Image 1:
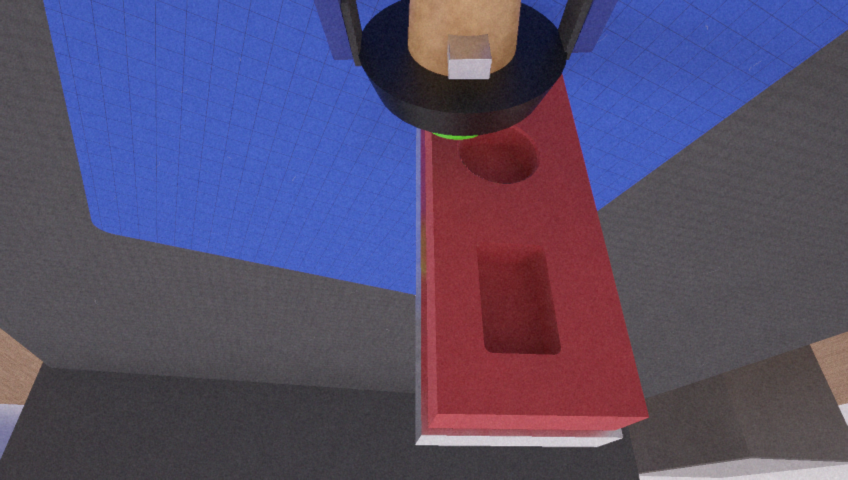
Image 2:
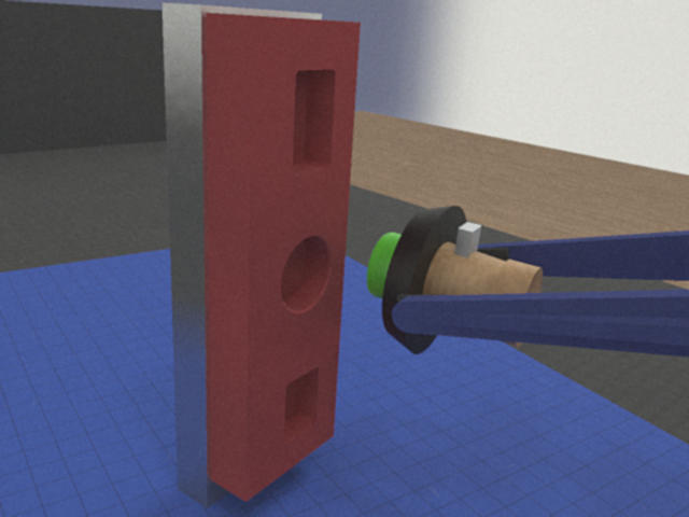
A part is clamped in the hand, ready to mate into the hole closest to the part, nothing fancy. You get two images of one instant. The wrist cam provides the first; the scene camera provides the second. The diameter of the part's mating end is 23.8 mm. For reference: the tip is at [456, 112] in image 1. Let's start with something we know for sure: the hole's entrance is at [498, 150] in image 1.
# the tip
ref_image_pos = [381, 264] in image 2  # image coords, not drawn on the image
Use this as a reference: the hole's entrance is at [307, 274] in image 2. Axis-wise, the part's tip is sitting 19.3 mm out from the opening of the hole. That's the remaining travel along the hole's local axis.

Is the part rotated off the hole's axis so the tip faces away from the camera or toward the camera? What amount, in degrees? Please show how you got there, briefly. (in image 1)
If it were straight, the part would be seen about 49° from end-on
It's seen about 50° from end-on
Its rear end leans 50 - 49 = 1° away from the camera, so its tip points toward the camera
Final answer: 1° toward
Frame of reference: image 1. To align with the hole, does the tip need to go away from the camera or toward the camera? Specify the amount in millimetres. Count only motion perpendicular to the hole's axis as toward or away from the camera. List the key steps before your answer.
Image 1: tip at [456, 112], hole at [498, 150]
Image 2: tip at [381, 264], hole at [307, 274]
Let g be the gap along the axis, d the offset away from image 1's camera, and s the offset to the right in image 1
s ≈ -16.0 mm
In image 1 it looks 6.5 mm out along the axis: 0.71 g + 0.7 d + 0.05 s = 6.5
In image 2 it looks -12.1 mm across the axis (down is positive): 0.98 d + 0.19 s = -12.1
Solving: g = 19.4 mm, d = -9.2 mm
Final answer: 9.2 mm away
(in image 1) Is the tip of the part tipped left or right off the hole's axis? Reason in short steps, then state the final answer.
Tip at [456, 112]
30 mm back along its center line: [464, 13]
If it were straight, that would be at [478, 16]
The difference has a component of 14.8 px left
At about 4.17 px/mm, that's 14.8 / 4.17 = 3.5 mm
Its rear end leans asin(3.5 / 30) = 7° that way, so its tip points right
Final answer: Right
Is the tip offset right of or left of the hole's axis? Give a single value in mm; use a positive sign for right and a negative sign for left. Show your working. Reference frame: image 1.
Tip at [456, 112], hole at [498, 150]
Gap along the axis ≈ 19.3 mm
Pushed straight in, it lands at [446, 157]
Its miss has a component of 48.0 px left
Scale that way ≈ 3.0 px/mm
Offset = 48.0 / 3.0 = 16.0 mm
Final answer: -16.0
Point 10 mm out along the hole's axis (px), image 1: [506, 128]
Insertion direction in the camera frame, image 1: [-0.11, 0.53, 0.84]
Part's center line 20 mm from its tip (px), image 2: [433, 279]
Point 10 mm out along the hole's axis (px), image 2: [329, 282]
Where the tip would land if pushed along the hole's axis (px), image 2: [338, 251]
